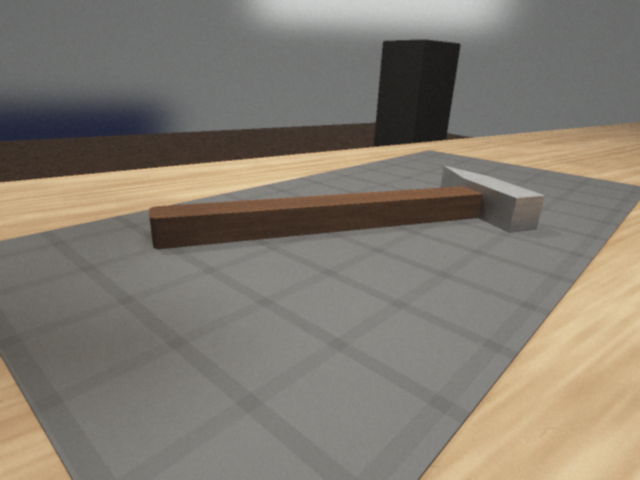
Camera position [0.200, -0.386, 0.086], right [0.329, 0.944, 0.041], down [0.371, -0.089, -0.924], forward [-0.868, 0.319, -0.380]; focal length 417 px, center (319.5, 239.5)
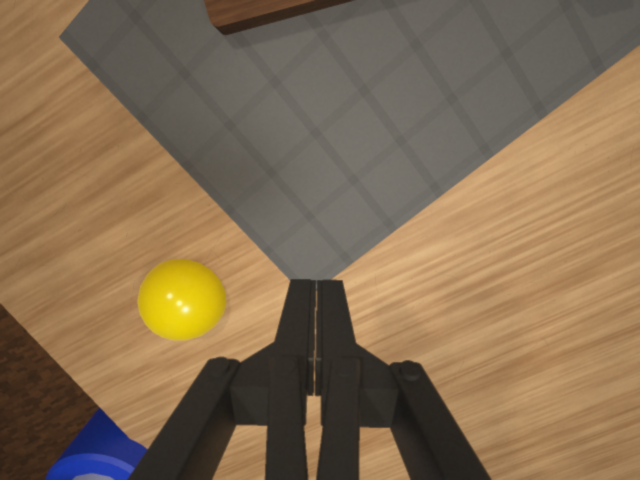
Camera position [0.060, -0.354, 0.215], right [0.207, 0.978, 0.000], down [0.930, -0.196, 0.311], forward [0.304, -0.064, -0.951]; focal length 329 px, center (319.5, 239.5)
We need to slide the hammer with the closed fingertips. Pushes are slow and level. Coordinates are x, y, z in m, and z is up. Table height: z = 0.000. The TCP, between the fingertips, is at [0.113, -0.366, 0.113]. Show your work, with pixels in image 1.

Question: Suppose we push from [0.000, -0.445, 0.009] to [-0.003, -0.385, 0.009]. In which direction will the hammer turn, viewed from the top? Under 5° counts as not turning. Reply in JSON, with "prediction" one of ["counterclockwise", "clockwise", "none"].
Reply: Center of mass: [468, 199]
Path: [38, 242] to [180, 229]
Looking along the push, its line passes 0.001 m right of the center of mass.
That leaves almost no lever to turn it.
Answer: {"prediction": "none"}
